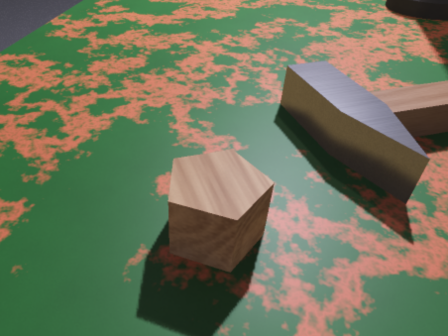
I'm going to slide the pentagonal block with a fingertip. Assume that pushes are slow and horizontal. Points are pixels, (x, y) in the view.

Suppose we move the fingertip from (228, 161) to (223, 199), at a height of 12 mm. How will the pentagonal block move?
It slides, and turns clockwise by about 10° (seen from above).
